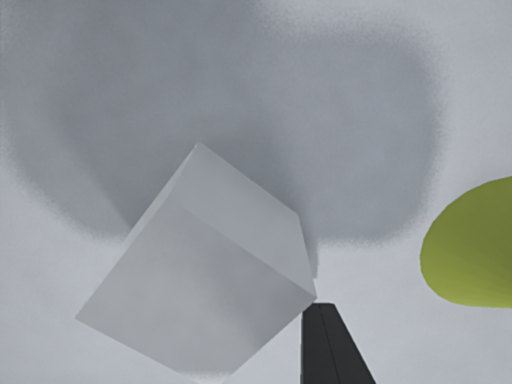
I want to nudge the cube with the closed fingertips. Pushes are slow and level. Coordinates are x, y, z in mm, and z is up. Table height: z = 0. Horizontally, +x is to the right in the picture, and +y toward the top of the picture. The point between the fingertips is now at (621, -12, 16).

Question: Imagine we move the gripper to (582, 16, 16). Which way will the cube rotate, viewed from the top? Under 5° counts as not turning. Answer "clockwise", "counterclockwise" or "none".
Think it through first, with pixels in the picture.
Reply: The push goes from (316, 309) to (212, 247).
In the picture, it goes mostly left.
The center of mass is at (205, 257). Projected to the push's height, it's at (208, 245).
The push's line passes through the center of mass.
Pushing left, through the center of mass, slides it with almost no turn.
Answer: none

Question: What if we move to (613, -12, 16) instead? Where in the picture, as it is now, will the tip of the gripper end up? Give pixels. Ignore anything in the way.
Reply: (297, 309)

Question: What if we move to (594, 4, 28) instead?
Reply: (246, 298)
